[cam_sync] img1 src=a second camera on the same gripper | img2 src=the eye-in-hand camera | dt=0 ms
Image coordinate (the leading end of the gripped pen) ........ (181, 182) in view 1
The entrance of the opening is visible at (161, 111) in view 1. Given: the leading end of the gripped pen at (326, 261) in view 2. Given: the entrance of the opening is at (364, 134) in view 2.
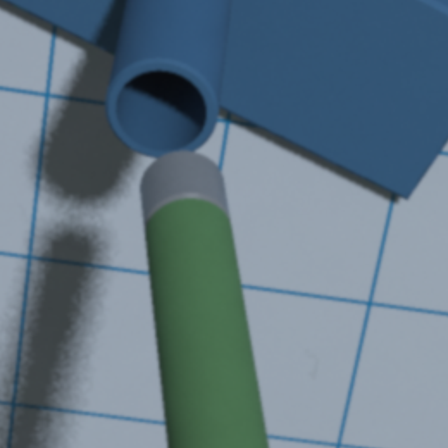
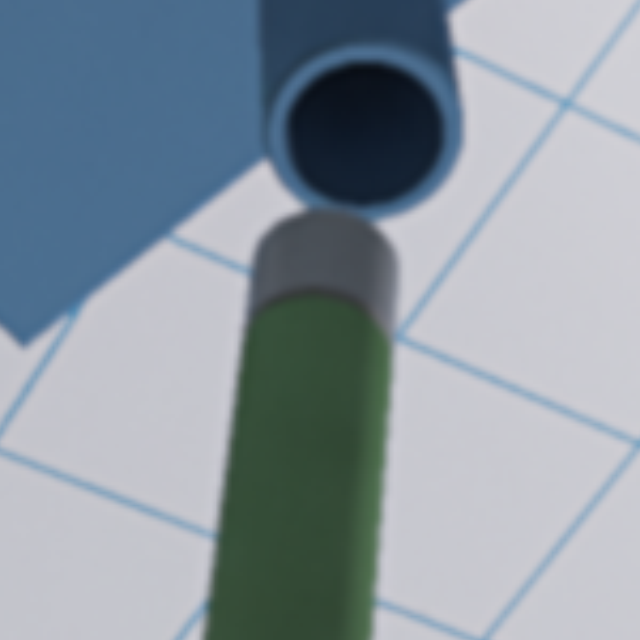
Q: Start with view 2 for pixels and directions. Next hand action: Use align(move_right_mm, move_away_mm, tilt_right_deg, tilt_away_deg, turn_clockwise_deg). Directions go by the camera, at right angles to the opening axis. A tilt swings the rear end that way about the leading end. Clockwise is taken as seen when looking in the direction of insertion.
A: align(2.9, -2.0, 6, -7, 0)
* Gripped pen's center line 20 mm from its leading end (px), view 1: (196, 292)
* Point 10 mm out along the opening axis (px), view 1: (153, 156)
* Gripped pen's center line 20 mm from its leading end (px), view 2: (305, 470)
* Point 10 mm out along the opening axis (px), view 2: (371, 209)
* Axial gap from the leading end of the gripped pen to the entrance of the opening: 12.3 mm
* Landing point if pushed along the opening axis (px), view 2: (320, 168)
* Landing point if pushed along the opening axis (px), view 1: (189, 125)

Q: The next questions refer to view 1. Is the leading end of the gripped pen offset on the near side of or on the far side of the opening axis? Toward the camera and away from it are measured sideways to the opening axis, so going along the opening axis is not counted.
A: Far side
